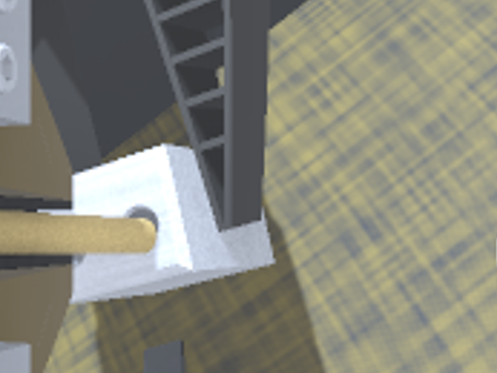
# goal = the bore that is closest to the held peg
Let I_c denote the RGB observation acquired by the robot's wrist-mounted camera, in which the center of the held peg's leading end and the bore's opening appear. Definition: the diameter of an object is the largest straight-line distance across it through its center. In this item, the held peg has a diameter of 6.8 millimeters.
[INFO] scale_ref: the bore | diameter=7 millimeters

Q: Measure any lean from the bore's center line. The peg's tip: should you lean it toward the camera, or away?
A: away
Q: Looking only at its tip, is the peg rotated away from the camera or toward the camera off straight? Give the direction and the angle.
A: Toward the camera, 4°
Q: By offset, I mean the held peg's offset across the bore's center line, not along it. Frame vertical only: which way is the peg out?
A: Toward the bottom
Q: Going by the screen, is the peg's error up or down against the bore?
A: The error is down on the screen.
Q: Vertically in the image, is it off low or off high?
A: Low
